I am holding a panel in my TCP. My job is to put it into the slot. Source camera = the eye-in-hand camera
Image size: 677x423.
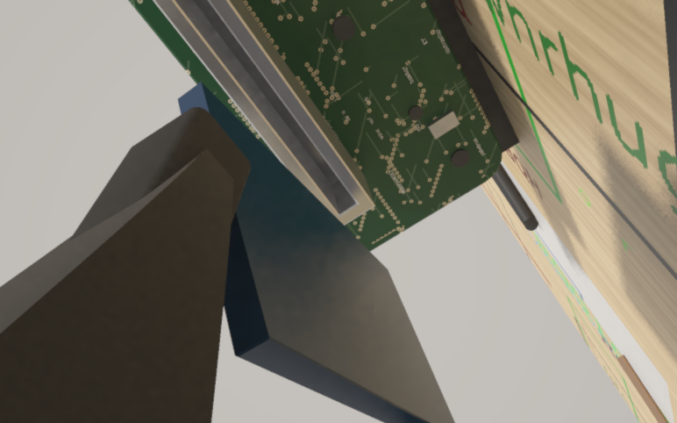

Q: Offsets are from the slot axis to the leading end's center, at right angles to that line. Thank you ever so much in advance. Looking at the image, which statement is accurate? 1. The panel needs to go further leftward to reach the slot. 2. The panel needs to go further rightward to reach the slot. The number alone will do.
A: 1

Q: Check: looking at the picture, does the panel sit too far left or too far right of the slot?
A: Too far right

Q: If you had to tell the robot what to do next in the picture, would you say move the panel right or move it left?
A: I'd say move it left.

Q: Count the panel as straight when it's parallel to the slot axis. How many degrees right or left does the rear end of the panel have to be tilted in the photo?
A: 9.1° left.

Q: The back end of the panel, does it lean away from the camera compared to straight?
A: Yes

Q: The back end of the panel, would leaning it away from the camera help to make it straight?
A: No

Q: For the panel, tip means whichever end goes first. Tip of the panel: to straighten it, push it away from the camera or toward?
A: Away

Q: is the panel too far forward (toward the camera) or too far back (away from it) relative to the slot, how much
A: too far back, 8.6 mm

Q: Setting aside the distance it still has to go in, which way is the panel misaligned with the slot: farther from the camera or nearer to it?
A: Farther

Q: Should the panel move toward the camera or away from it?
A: toward
